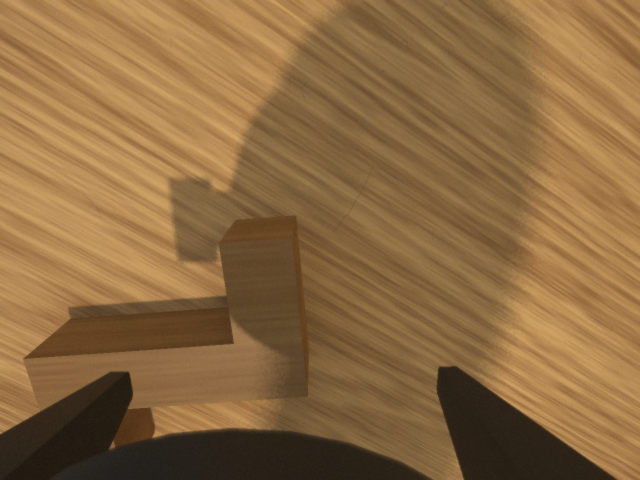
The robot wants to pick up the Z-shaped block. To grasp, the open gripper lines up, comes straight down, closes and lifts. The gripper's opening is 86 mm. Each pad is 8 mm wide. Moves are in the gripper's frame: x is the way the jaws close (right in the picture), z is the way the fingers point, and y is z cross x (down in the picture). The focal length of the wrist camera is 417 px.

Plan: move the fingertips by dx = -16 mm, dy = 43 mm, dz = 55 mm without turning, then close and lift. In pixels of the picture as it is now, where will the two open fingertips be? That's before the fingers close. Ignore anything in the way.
[161, 388] and [358, 385]

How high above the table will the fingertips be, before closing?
18 mm

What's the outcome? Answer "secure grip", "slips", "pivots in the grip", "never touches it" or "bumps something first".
bumps something first
